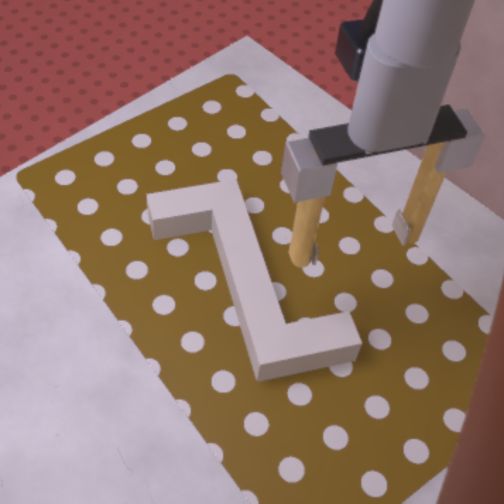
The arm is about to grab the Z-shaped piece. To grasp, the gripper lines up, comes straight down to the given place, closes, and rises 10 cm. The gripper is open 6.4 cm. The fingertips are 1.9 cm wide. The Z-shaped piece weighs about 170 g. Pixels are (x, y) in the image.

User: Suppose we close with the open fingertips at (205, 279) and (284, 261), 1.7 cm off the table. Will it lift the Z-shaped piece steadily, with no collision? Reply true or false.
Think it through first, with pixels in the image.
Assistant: Way in: clear.
The fingers overlap it by 1.0 cm from their tips.
Width at the pads: 2.6 cm
Once gripped, the pads press on it head-on.
Weight: about 170 g
Center of mass: (245, 273), 0.1 cm horizontally from the middle of where it's gripped
The pads can hold that.
Answer: true
